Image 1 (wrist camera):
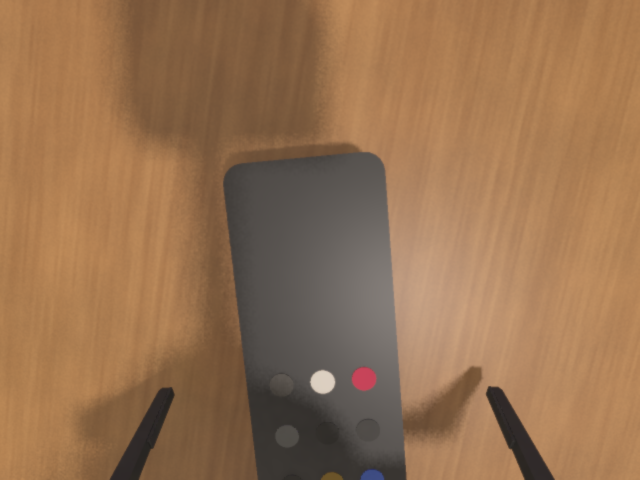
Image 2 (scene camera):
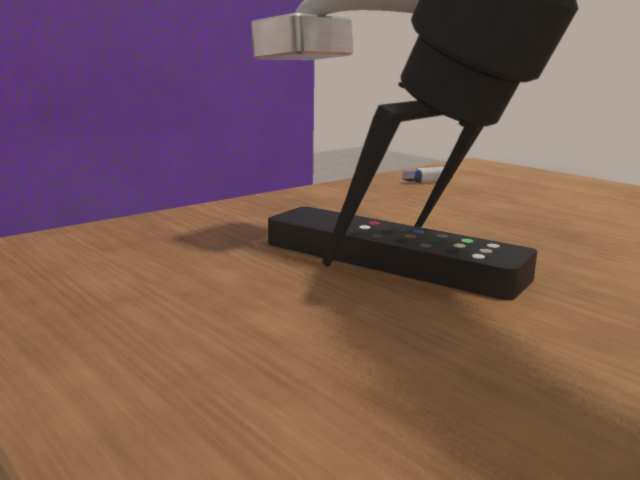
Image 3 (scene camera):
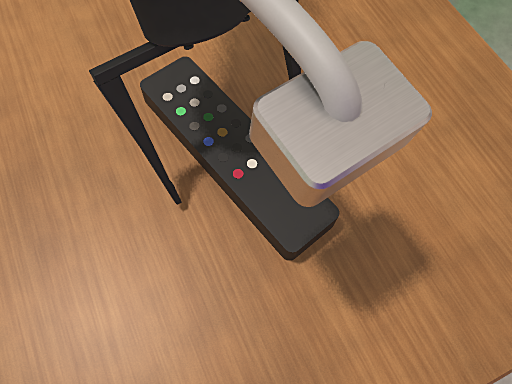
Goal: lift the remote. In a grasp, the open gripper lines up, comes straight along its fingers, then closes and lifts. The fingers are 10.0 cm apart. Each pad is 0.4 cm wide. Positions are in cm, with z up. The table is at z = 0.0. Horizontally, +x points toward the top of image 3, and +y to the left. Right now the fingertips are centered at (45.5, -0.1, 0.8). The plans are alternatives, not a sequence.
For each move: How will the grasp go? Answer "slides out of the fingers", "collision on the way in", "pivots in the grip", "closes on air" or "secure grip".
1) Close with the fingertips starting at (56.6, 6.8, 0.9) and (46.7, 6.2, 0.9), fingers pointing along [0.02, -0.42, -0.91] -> slides out of the fingers
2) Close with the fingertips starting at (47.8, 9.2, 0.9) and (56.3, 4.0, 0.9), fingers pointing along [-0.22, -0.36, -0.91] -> slides out of the fingers
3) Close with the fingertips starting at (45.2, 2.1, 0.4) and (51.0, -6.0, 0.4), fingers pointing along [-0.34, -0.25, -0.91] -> collision on the way in
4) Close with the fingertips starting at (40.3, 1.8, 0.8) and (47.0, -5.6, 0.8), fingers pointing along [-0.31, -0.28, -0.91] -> secure grip
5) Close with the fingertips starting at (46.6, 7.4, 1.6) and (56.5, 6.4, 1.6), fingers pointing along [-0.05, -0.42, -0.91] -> slides out of the fingers
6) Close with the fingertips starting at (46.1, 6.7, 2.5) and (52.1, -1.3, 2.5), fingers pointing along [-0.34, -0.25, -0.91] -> closes on air
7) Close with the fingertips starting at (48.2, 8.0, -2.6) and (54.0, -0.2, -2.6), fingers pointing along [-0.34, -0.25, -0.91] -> collision on the way in
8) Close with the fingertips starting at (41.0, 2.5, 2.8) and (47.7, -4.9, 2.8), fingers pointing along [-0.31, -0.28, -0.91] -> closes on air
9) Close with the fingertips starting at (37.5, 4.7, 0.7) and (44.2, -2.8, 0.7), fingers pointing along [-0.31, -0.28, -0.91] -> collision on the way in
